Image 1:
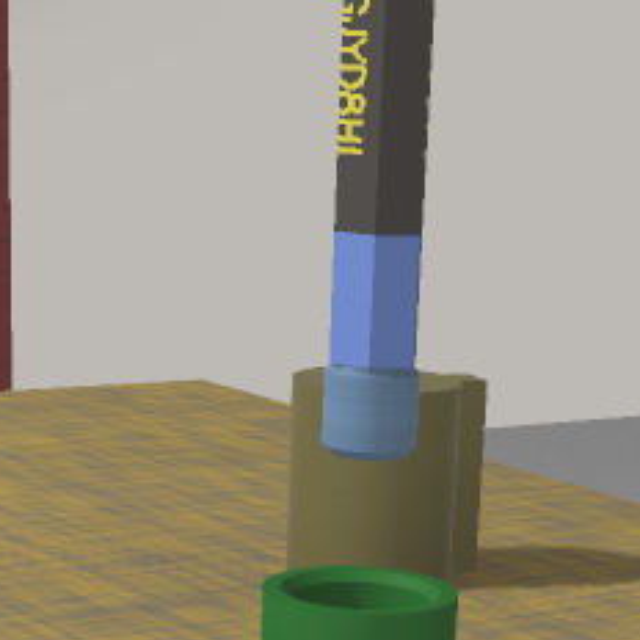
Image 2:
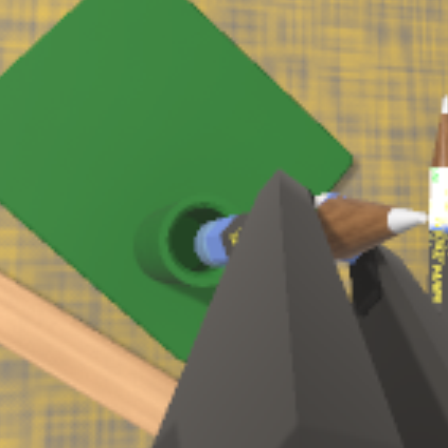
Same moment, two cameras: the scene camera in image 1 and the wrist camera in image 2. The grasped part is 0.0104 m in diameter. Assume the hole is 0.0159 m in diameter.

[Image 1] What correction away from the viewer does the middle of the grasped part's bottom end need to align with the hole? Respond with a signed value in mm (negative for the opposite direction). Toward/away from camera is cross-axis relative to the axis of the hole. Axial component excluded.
1.6
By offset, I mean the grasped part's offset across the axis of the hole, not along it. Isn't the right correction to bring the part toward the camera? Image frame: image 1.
No
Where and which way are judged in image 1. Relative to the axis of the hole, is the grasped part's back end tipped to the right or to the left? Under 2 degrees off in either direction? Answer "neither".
neither
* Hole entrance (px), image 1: (360, 589)
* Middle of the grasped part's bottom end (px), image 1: (368, 453)
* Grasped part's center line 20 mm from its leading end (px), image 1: (377, 266)
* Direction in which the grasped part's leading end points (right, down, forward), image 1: [-0.05, 0.94, 0.33]
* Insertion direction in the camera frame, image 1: [-0.05, 0.94, 0.33]
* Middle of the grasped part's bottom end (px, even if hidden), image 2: (216, 243)
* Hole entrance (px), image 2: (204, 239)
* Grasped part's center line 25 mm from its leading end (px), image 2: (246, 239)
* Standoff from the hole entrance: 15.7 mm
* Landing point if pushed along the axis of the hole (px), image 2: (201, 245)
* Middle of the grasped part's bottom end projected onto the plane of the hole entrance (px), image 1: (362, 592)
